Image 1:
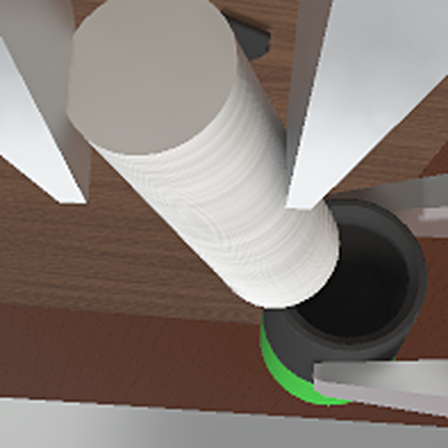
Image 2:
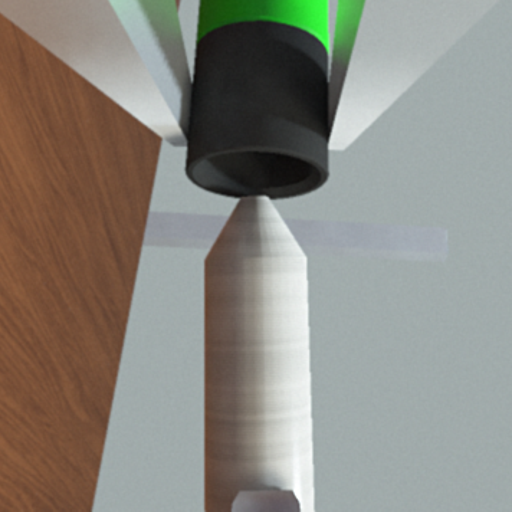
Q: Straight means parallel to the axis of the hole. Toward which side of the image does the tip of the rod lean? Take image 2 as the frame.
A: Left
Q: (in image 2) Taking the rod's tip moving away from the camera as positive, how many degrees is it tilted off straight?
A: -14°
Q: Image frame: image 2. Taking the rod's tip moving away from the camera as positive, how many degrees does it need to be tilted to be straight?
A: 14°
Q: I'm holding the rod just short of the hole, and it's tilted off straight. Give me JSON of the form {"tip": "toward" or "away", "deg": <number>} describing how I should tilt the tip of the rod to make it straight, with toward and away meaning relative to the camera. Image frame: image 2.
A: {"tip": "away", "deg": 14}
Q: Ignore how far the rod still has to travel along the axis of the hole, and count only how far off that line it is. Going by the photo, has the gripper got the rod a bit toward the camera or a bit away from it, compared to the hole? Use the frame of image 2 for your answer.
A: A bit away from the camera, 10.0 mm.
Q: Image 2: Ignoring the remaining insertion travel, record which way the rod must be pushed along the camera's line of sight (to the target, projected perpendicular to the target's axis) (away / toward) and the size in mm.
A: Toward, 10.0 mm
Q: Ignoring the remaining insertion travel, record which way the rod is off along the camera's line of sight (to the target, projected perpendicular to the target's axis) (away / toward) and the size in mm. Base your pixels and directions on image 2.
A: Away, 10.0 mm
